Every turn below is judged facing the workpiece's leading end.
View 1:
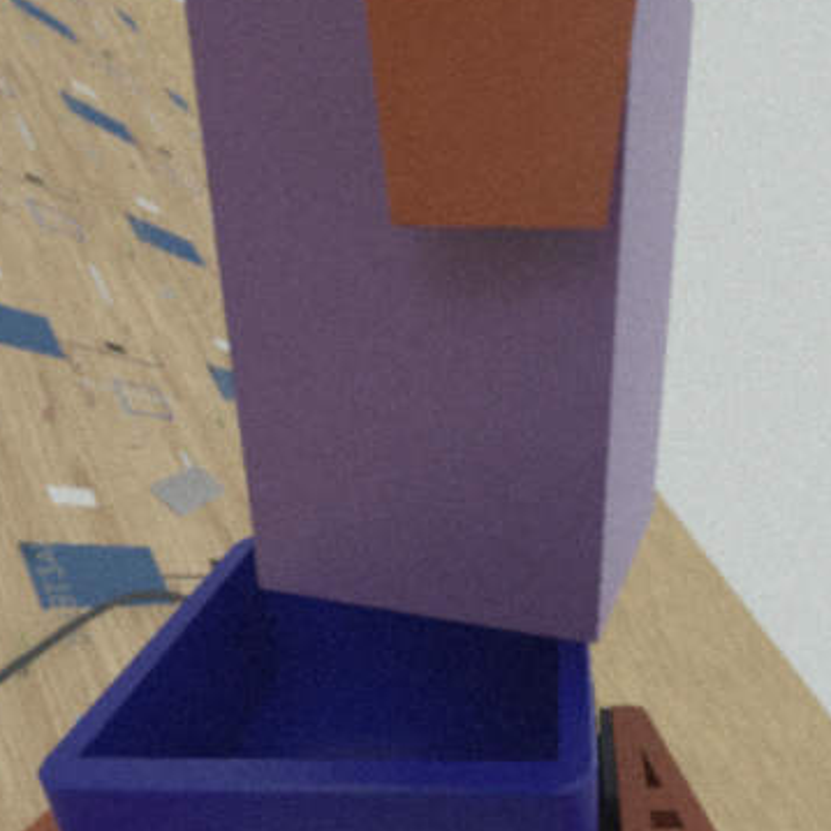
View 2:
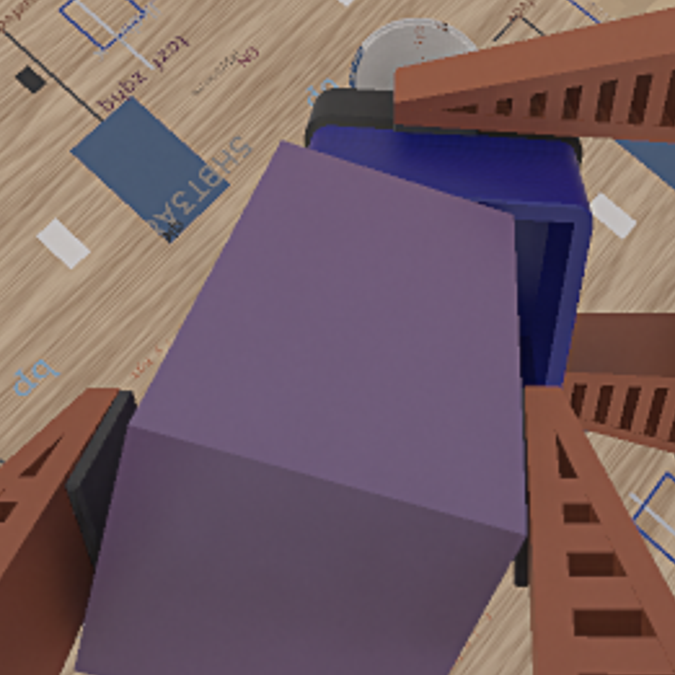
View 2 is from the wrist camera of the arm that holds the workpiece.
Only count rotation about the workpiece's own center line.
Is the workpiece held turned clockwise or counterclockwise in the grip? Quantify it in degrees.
21.4° counterclockwise
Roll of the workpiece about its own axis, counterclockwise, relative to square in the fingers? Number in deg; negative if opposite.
21.4
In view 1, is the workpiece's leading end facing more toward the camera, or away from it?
Away
